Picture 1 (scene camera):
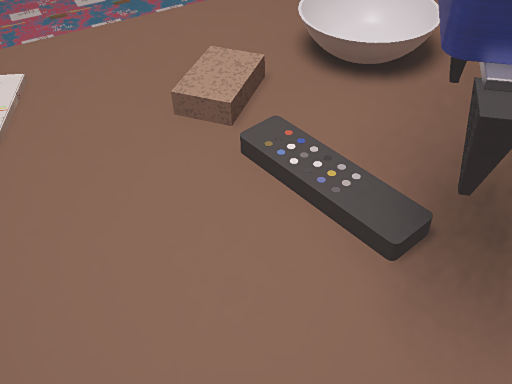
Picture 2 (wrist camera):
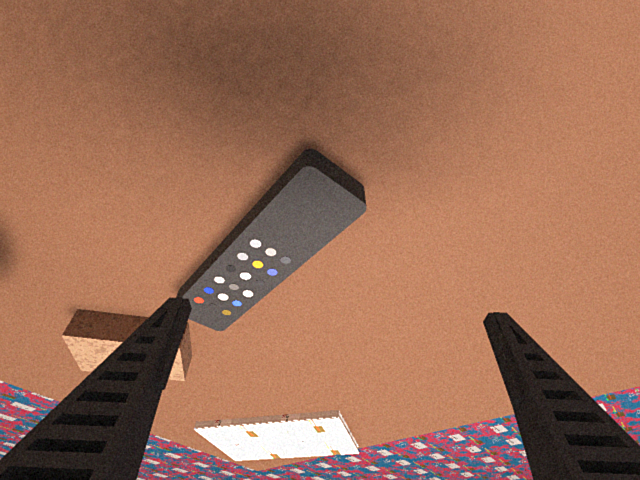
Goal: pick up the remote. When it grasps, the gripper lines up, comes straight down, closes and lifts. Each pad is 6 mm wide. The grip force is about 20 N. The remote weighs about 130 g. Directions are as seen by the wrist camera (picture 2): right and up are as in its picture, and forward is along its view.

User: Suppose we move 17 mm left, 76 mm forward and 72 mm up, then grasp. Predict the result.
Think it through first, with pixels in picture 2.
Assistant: Open fingertips: (207, 154) and (396, 164)
Their height above the table: 6 mm
Way in: clear.
The fingers overlap it by 13 mm from their tips.
They only catch its edge, so the first finger pushes it aside.
Answer: A finger catches its edge, and pushes it aside.

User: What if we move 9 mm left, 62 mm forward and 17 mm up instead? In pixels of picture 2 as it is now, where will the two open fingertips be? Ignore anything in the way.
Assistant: (215, 250) and (417, 260)

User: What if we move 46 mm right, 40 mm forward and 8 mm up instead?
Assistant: (318, 272) and (544, 283)

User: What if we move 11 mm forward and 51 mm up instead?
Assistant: (200, 168) and (472, 182)

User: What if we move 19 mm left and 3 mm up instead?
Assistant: (137, 294) and (432, 307)

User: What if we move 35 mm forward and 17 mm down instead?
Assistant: (217, 326) and (451, 336)

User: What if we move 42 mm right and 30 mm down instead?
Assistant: (306, 385) and (599, 398)

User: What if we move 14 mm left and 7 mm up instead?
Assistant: (153, 283) and (447, 296)
